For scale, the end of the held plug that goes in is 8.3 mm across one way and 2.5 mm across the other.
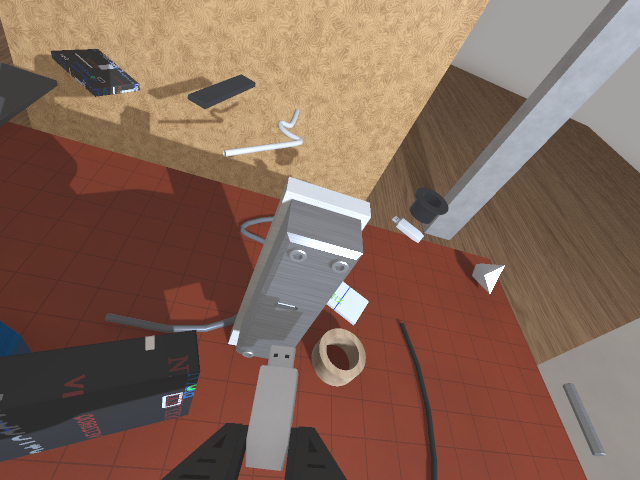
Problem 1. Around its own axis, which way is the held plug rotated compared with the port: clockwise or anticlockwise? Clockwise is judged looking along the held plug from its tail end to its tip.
anticlockwise
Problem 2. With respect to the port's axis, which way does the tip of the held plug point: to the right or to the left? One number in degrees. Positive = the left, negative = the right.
-2
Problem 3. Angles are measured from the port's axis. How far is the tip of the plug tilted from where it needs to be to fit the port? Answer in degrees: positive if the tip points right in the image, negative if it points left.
+2°
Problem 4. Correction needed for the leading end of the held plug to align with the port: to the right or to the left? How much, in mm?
0.7 mm left
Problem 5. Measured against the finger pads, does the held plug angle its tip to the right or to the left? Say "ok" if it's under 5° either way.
ok
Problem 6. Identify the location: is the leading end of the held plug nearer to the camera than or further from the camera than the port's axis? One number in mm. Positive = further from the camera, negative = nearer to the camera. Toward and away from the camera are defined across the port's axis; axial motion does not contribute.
-3.5
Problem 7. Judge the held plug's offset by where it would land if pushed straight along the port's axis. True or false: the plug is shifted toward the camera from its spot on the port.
True
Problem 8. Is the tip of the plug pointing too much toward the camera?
Yes
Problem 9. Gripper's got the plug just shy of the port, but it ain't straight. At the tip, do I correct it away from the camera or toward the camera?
Away
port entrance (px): (286, 306)
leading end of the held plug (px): (283, 346)
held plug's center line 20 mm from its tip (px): (272, 415)
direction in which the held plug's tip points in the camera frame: [0.09, -0.81, 0.58]
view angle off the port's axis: 59°
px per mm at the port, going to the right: 2.7
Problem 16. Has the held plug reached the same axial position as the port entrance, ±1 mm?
no
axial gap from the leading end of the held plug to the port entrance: 17.0 mm
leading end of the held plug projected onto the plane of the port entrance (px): (288, 301)
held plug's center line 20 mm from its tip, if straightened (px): (275, 413)
